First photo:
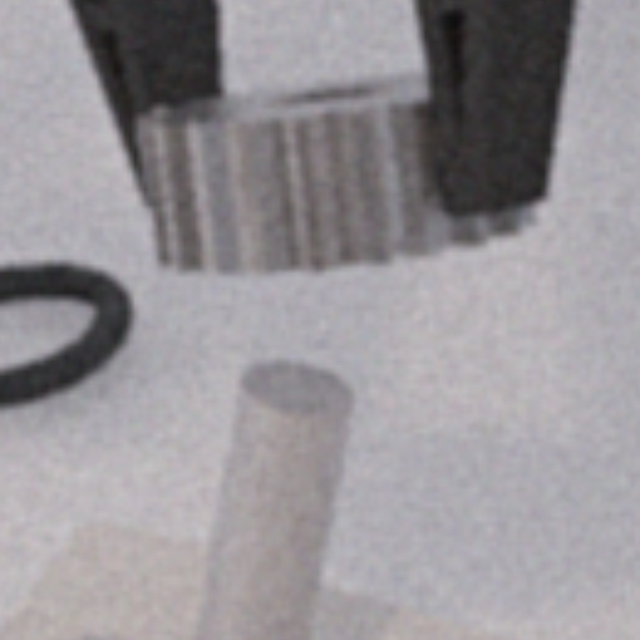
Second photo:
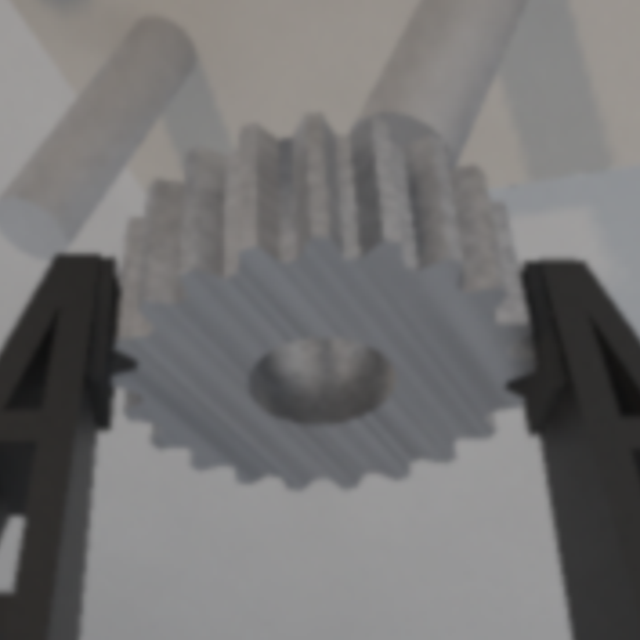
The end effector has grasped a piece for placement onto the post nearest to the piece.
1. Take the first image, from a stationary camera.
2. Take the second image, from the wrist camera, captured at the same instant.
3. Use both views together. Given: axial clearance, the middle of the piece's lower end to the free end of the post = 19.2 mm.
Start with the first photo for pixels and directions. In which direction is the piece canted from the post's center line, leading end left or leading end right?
Right

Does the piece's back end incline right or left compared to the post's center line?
Left

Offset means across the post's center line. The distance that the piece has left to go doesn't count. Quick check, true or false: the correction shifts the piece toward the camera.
False

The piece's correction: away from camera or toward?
Away from the camera.

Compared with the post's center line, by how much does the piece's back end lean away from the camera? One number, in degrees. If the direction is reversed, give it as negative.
15

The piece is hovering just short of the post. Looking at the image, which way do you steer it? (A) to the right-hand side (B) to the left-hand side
B

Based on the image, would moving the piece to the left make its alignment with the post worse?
No

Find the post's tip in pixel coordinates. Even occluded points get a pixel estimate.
[297, 387]

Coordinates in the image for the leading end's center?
[345, 240]

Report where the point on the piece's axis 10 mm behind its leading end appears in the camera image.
[334, 147]

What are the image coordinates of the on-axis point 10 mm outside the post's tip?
[312, 306]

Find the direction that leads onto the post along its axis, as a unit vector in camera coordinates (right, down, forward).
[-0.12, 0.91, 0.39]

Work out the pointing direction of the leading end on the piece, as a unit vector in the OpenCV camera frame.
[0.13, 0.99, 0.10]

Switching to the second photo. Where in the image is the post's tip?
[398, 157]

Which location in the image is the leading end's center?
[315, 264]

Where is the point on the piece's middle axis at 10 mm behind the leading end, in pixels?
[319, 338]

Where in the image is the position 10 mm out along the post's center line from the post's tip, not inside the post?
[371, 215]

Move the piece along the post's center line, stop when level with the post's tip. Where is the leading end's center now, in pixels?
[373, 150]

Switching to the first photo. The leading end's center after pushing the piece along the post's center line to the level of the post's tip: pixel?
[316, 400]

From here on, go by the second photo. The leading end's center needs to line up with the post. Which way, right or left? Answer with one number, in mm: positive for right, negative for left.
3
